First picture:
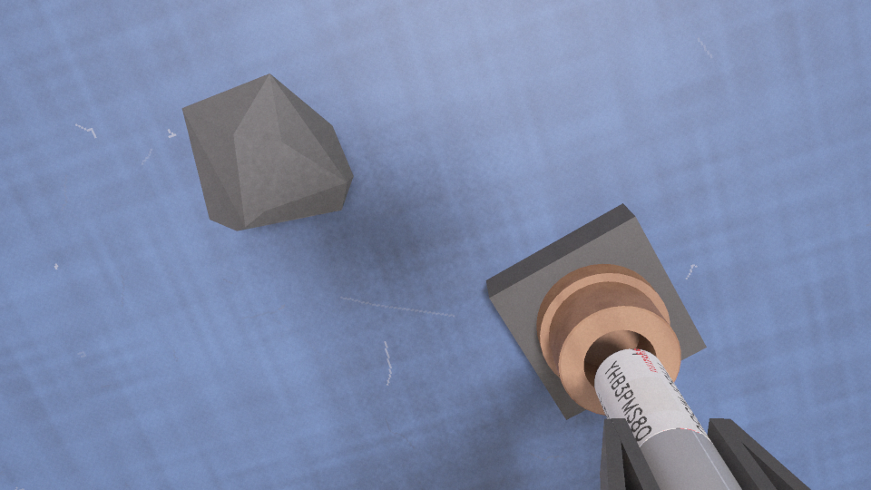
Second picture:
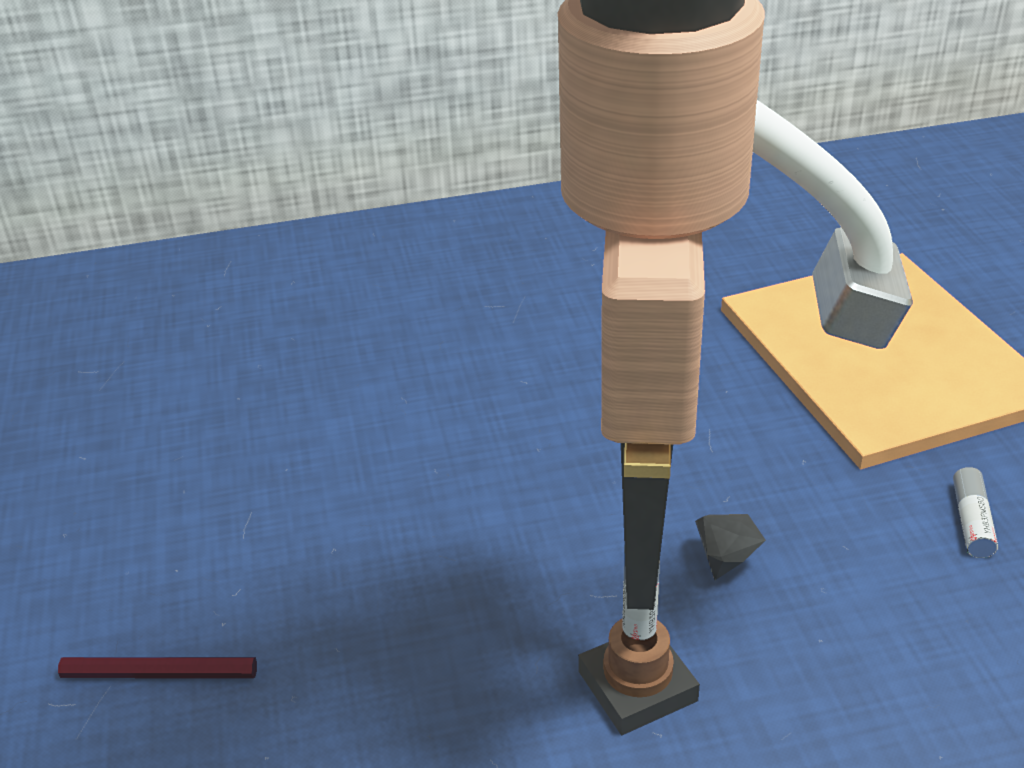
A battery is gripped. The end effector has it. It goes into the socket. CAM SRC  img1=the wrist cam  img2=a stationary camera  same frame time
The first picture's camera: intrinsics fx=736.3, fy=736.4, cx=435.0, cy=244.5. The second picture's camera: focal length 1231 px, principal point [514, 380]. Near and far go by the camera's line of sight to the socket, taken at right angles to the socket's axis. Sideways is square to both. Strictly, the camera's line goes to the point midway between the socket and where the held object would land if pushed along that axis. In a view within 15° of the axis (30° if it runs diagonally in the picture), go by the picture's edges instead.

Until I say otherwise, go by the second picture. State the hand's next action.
It's lined up and straight, so push it straight in.
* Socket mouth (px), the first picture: [620, 363]
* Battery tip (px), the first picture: [629, 380]
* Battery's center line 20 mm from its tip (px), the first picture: [658, 435]
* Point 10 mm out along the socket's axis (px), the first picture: [632, 386]
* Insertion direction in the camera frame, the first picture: [0.00, -0.31, 0.95]
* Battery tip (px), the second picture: [639, 627]
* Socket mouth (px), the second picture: [639, 637]
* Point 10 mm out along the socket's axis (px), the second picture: [639, 622]
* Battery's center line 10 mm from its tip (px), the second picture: [640, 611]
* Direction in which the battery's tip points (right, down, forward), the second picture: [0.04, 0.78, 0.62]
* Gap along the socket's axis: 7 mm
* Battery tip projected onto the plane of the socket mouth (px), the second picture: [639, 638]
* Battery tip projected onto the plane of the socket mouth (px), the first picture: [621, 363]
